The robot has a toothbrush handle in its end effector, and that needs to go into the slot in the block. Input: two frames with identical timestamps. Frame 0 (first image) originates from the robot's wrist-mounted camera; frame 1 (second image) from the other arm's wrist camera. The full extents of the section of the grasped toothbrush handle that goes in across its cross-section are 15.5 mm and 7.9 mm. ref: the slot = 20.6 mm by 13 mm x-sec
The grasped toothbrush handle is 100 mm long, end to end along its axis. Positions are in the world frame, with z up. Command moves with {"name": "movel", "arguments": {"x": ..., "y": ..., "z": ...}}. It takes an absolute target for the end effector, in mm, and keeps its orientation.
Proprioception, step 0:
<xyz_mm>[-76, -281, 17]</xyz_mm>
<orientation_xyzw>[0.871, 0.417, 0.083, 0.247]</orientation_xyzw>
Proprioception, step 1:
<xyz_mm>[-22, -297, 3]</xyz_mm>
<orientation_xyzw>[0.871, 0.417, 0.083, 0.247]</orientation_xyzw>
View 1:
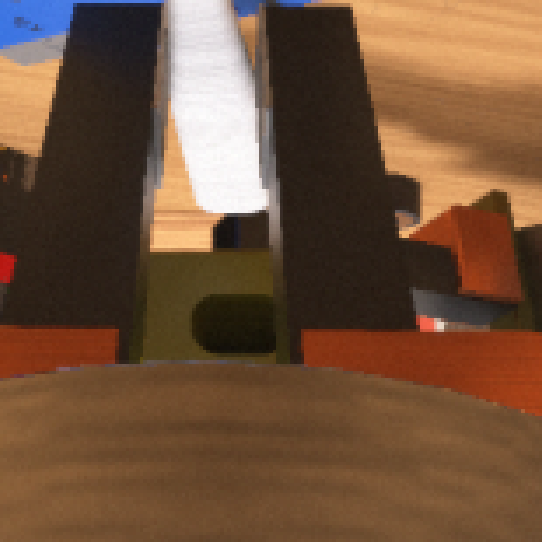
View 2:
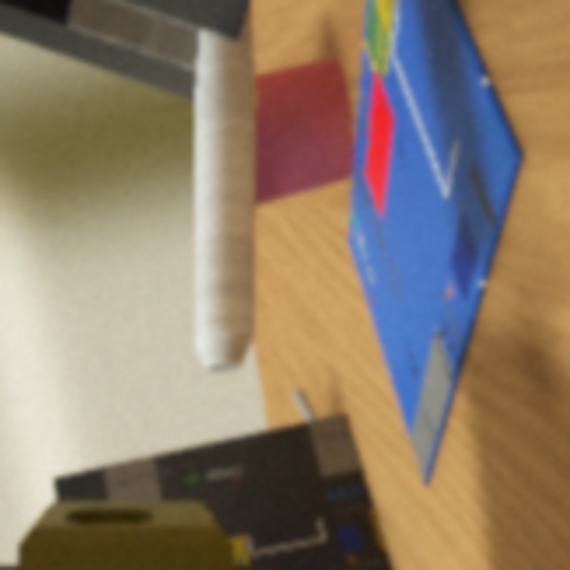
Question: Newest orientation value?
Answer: [0.871, 0.417, 0.083, 0.247]
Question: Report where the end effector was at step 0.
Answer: [-76, -281, 17]
